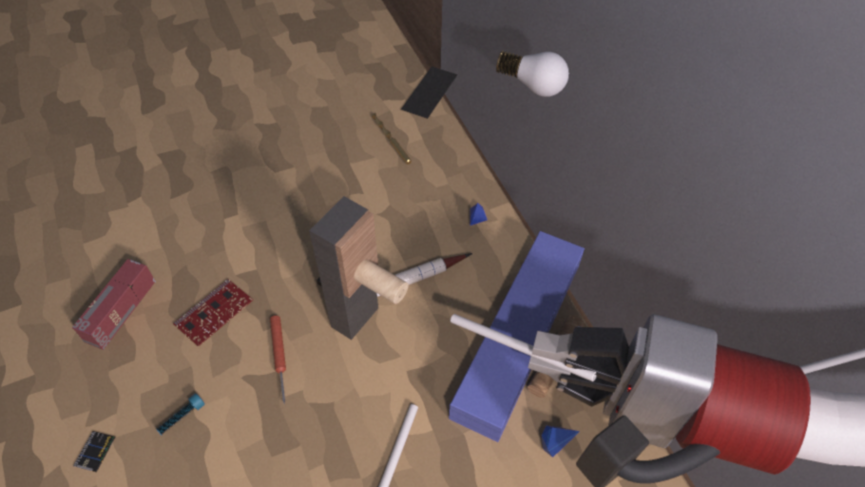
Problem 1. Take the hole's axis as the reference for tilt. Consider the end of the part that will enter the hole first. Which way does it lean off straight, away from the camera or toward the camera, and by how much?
Away from the camera, 14°

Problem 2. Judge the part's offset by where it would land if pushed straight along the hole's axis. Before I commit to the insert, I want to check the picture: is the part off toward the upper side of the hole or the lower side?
It's off toward the upper side in the picture.

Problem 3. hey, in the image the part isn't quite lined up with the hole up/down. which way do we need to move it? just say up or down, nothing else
down

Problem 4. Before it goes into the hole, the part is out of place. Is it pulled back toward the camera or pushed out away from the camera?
Pushed out

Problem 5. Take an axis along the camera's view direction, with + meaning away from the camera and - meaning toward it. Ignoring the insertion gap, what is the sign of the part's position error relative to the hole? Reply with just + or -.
+

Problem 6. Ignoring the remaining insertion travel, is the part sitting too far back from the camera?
Yes.

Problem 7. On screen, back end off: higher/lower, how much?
Higher, 7°

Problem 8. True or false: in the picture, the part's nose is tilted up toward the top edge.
False

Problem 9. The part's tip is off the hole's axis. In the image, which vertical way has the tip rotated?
Down
